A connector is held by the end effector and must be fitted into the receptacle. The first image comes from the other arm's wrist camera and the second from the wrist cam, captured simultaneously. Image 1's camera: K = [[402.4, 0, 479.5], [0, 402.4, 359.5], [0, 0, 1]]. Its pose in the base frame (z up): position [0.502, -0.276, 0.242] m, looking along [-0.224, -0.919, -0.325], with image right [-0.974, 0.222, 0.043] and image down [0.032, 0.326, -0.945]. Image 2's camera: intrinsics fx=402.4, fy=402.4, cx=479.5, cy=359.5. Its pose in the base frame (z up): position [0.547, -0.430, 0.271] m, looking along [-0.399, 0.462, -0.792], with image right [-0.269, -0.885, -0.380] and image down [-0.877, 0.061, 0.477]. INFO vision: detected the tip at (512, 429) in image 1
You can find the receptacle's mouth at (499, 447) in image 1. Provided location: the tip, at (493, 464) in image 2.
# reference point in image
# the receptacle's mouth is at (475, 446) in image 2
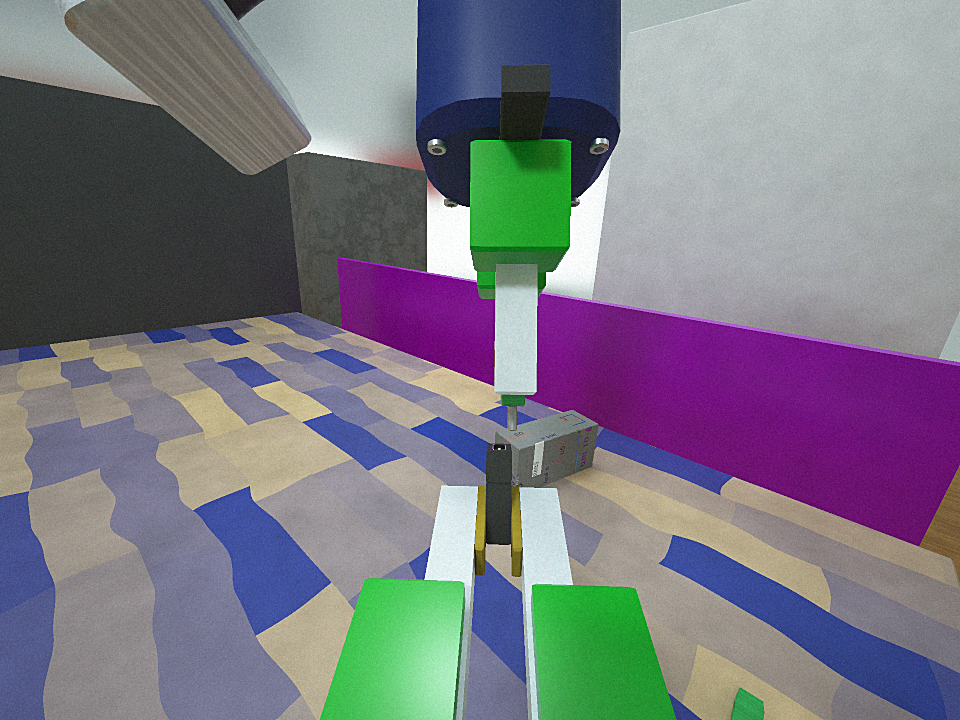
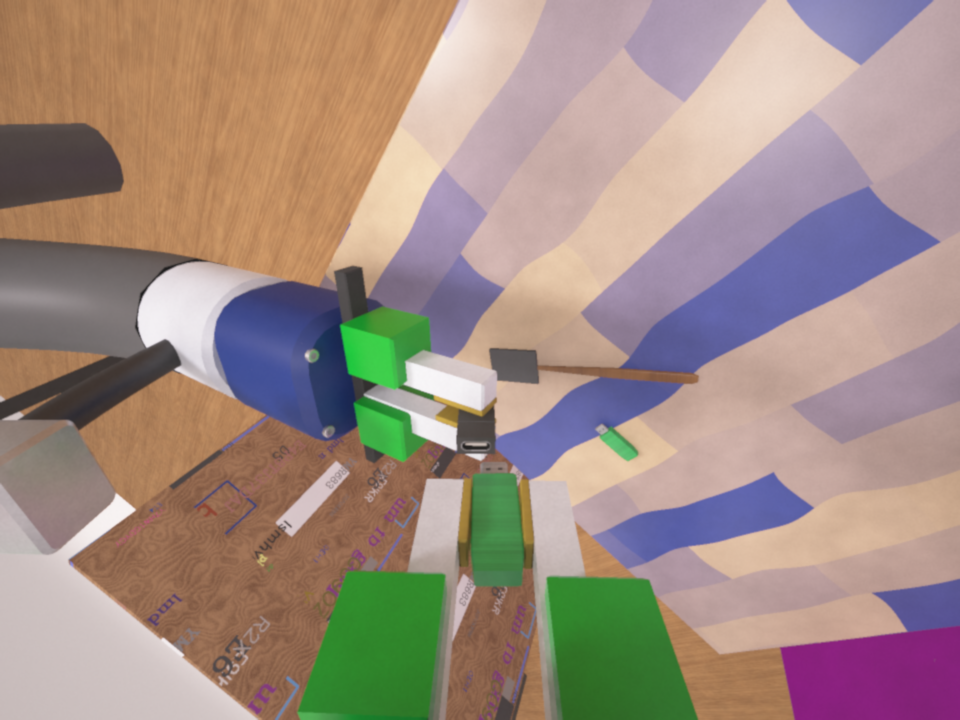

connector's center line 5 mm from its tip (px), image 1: (512, 411)
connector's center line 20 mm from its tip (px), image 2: (495, 516)
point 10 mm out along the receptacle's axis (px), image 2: (475, 468)
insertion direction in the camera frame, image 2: [0.01, -0.47, 0.88]
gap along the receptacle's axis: 4.3 mm
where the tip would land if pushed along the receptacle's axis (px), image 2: (493, 455)
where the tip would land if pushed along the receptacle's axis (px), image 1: (512, 444)
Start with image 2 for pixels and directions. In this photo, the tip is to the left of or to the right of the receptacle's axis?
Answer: right
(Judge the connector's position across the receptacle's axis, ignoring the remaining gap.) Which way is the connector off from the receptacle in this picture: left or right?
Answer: right
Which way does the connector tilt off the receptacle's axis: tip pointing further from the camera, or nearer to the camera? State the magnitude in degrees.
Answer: 0°
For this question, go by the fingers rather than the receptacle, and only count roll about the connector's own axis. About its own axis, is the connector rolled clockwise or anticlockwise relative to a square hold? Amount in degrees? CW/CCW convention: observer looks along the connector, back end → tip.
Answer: 0°
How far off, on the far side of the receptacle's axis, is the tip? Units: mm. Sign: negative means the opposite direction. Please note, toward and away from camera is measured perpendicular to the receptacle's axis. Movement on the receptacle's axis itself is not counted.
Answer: 3.7
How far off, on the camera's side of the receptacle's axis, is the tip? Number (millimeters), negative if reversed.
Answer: -3.7
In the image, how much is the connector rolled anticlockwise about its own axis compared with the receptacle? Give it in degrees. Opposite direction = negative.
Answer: 1
